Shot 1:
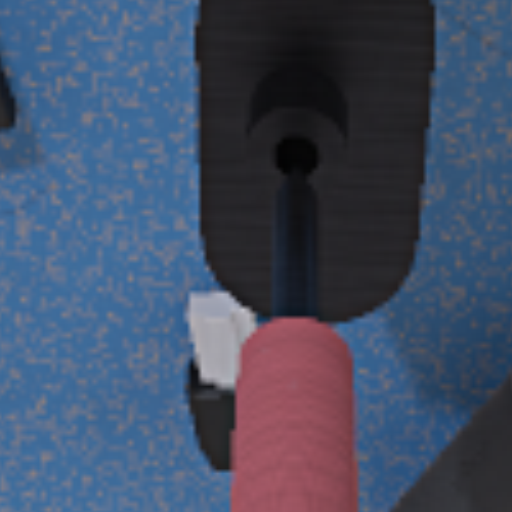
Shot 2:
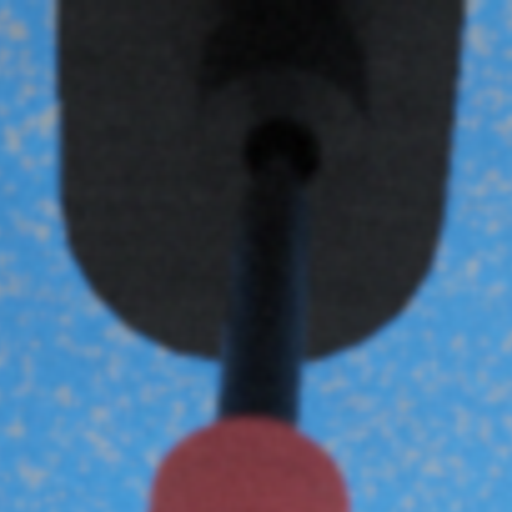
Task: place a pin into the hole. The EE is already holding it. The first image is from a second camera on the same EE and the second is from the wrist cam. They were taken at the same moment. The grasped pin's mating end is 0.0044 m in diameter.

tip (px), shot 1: x=296, y=168
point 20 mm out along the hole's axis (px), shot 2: x=274, y=340
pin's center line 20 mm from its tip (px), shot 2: x=263, y=344
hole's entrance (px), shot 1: x=296, y=157
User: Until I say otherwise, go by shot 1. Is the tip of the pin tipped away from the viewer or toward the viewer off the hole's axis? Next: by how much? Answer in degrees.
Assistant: 0 degrees
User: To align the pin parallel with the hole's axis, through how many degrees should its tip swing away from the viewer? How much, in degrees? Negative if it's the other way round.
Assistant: 0
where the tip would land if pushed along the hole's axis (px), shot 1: x=296, y=162
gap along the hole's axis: 1.3 mm
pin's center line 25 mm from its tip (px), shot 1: x=295, y=305
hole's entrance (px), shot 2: x=281, y=154
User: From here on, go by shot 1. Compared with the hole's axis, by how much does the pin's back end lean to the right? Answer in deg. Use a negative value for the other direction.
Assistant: 1
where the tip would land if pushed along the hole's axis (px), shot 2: x=280, y=145
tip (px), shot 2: x=280, y=156
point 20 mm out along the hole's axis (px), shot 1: x=290, y=263
